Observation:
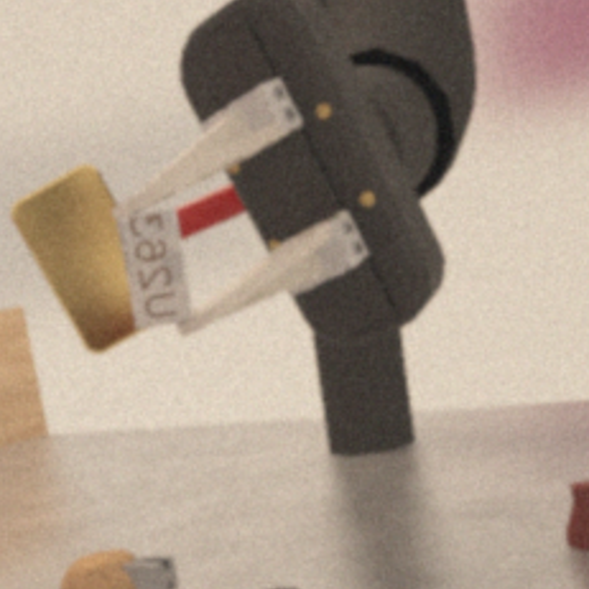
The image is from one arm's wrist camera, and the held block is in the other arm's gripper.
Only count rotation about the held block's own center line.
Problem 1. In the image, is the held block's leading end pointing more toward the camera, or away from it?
Toward
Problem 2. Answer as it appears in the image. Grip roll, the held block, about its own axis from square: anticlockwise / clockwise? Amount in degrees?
19.2 degrees clockwise
